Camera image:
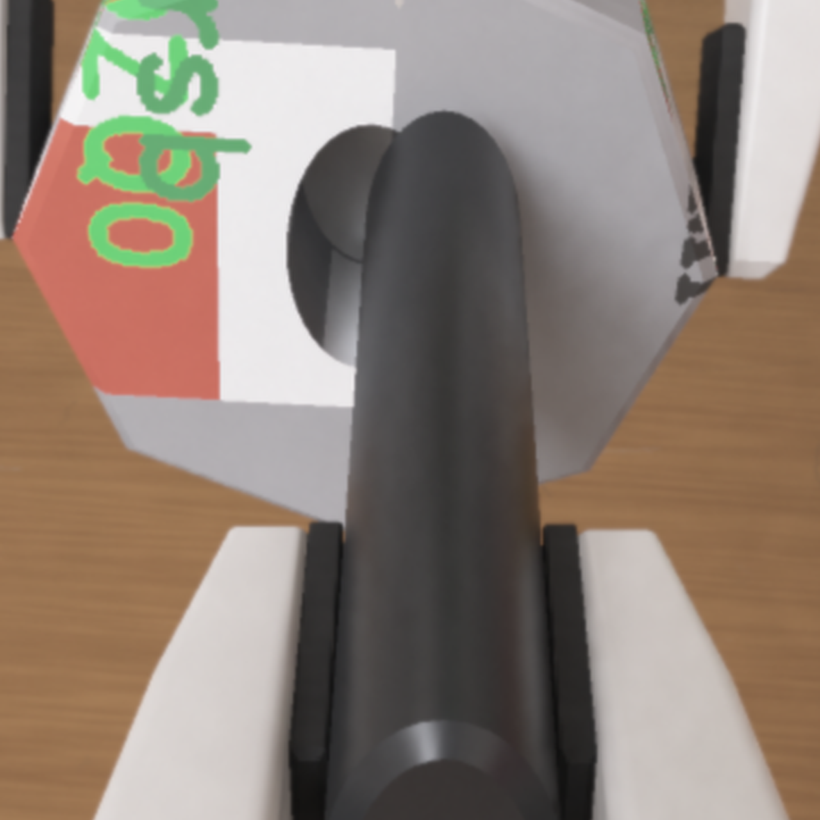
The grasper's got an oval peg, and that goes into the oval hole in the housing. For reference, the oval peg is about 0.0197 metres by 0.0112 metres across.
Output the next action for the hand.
Roll the oval peg 3 deg clockwise, as seen from its tail end. Shift the oval peg 5.4 mm left and 2.8 mm farther from the camera. Then push it straight in.
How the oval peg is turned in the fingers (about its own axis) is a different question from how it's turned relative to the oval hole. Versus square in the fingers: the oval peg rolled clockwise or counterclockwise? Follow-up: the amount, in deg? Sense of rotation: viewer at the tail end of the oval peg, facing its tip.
0 deg
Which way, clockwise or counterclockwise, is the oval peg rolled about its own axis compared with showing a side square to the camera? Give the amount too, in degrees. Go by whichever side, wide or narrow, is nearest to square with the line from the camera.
1 deg clockwise
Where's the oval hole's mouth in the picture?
[367, 251]
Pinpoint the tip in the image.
[442, 229]
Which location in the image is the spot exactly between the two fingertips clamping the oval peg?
[442, 588]
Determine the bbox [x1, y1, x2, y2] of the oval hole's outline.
[286, 125, 449, 367]
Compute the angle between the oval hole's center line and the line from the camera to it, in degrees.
30
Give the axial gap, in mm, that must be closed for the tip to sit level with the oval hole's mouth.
1.3 mm
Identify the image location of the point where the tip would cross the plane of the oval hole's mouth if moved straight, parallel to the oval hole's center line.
[442, 221]
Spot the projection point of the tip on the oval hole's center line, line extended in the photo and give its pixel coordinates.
[367, 260]
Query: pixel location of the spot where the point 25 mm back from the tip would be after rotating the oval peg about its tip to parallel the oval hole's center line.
[442, 425]
